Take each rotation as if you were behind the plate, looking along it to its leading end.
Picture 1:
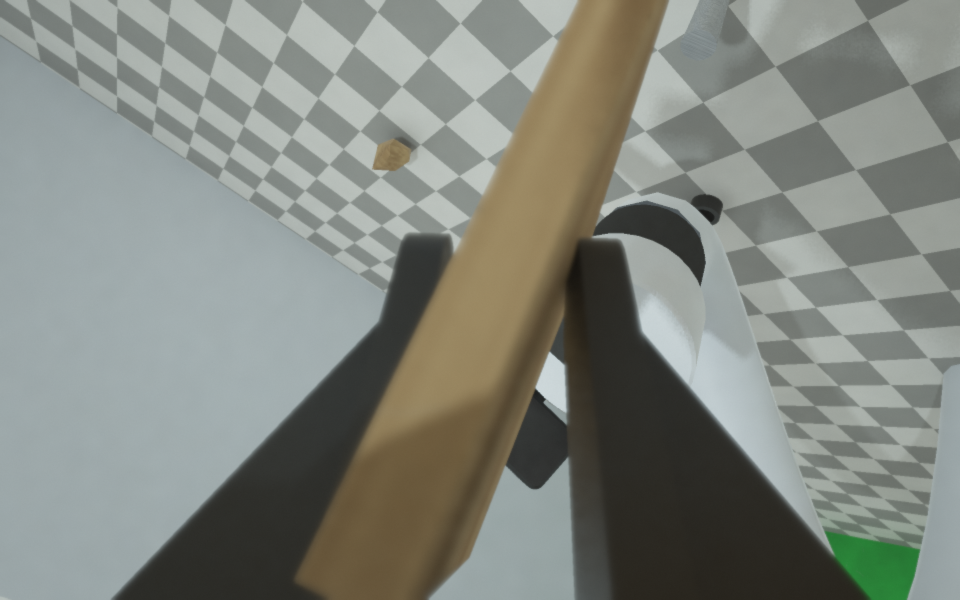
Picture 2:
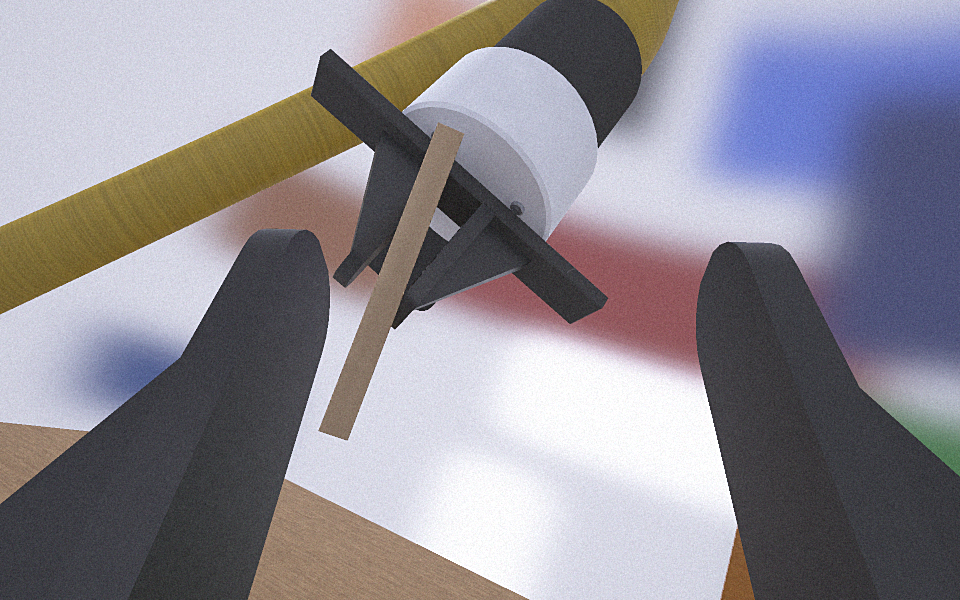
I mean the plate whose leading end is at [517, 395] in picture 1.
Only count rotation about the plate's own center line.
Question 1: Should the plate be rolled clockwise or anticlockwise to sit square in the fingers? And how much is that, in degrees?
anticlockwise, 20°
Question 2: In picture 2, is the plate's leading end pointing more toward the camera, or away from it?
toward
